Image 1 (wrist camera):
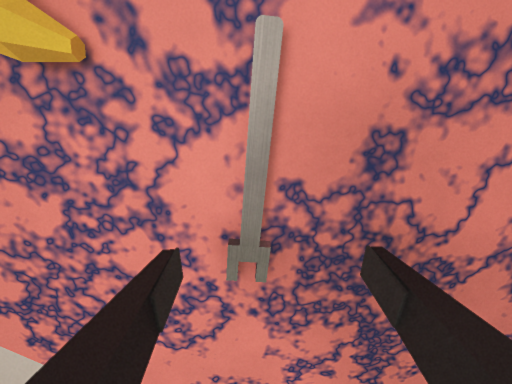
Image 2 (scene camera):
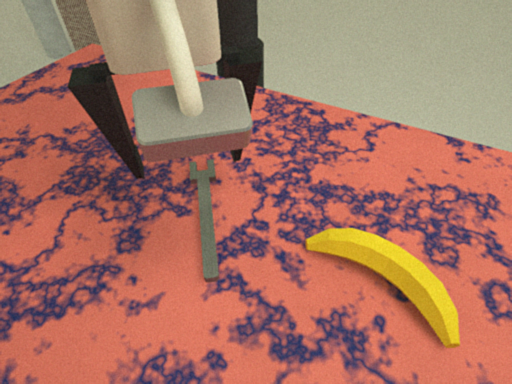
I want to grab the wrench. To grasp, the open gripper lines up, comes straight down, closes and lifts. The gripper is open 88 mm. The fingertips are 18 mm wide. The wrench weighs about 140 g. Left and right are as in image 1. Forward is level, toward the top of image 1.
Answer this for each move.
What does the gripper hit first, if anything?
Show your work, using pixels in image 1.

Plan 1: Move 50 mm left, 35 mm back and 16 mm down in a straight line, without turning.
Path of the gripper's tip: (272, 261) to (186, 291)
Height above the table: 45 mm to 29 mm
Nothing is in the way.
Answer: Nothing
